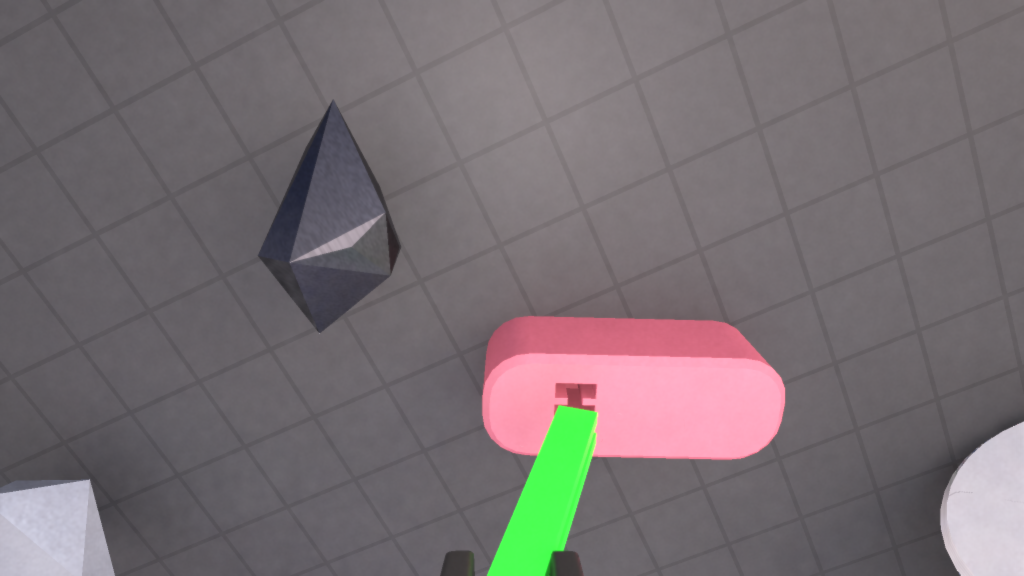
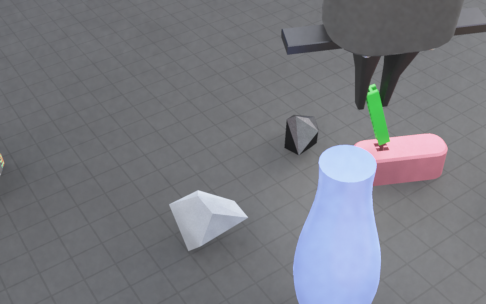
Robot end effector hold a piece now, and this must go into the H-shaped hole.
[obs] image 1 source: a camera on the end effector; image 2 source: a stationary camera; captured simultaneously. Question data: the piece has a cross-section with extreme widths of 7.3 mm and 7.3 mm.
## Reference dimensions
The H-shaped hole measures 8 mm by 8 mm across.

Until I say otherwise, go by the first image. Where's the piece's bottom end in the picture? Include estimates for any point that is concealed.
[577, 423]

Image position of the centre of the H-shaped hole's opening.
[575, 402]

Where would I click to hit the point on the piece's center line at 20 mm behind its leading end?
[550, 498]

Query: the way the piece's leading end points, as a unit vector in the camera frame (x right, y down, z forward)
[0.31, -0.42, 0.85]

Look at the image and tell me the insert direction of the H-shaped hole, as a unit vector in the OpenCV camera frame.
[0.00, -0.32, 0.95]

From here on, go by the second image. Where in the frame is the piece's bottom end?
[382, 139]

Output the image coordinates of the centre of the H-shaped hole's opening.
[381, 146]

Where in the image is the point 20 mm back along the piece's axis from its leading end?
[378, 119]

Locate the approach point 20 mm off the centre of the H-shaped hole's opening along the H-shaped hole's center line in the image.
[385, 122]

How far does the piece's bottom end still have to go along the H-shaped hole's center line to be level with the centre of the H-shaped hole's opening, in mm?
6.4 mm

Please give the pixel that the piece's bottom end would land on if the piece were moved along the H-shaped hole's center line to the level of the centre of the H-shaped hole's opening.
[381, 147]

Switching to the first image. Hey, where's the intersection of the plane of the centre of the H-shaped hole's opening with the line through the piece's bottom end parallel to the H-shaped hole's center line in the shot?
[574, 405]

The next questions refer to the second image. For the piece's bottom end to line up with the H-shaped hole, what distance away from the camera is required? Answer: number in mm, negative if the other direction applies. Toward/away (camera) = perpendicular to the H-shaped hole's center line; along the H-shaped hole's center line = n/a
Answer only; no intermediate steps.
0.8

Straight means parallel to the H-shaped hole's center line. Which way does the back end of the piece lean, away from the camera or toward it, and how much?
Toward the camera, 14 degrees.

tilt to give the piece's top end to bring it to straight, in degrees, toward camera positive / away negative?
-14°

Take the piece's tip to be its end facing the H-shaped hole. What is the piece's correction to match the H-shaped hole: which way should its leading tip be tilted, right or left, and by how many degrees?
Left, 14 degrees

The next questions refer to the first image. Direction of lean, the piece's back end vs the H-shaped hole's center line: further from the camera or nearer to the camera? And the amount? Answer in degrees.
further, 3°
